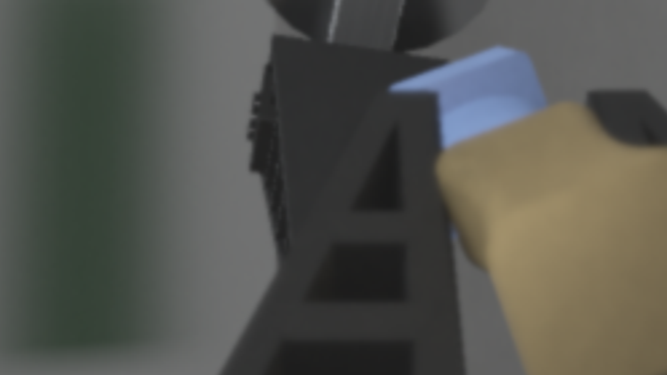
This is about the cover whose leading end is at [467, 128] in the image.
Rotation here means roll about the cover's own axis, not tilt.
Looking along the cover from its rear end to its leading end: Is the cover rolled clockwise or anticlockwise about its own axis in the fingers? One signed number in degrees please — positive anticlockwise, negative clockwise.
20
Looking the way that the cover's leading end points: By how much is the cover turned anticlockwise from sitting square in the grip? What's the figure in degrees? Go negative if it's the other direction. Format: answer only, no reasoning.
20
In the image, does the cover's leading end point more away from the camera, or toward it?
Away
